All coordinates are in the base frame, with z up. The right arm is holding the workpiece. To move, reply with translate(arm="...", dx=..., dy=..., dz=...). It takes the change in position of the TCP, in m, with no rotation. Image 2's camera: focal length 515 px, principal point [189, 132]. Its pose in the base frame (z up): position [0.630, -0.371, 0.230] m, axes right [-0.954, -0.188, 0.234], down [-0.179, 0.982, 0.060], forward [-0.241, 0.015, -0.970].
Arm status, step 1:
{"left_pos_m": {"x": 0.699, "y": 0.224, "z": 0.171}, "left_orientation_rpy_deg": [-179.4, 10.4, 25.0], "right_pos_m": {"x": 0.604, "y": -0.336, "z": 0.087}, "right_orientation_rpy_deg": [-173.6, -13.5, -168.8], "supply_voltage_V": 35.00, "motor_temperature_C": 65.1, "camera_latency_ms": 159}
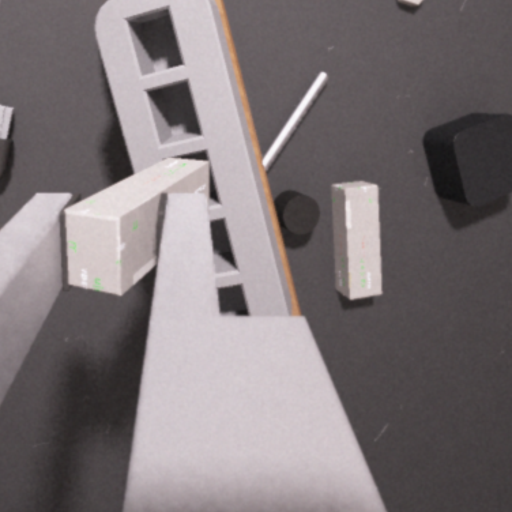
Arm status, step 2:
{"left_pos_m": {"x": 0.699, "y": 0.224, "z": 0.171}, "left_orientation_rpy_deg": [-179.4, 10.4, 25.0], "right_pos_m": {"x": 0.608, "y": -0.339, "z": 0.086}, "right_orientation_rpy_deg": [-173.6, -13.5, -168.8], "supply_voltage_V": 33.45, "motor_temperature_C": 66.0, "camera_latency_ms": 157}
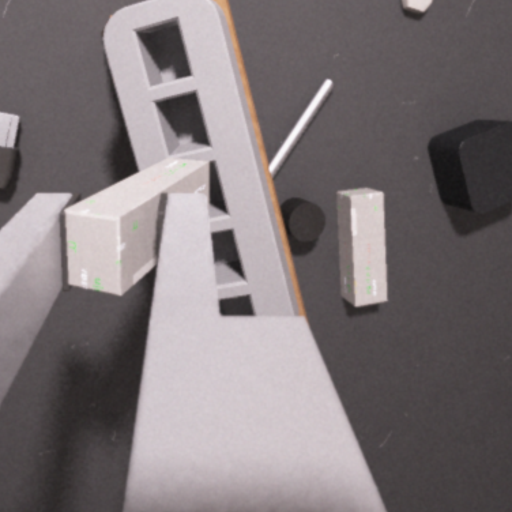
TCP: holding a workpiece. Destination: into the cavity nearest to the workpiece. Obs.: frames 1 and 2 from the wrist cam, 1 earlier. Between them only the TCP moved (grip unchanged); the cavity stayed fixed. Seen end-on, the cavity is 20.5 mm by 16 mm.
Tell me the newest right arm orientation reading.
[-173.6, -13.5, -168.8]

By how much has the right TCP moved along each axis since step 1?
{"x": 0.004, "y": -0.003, "z": -0.001}
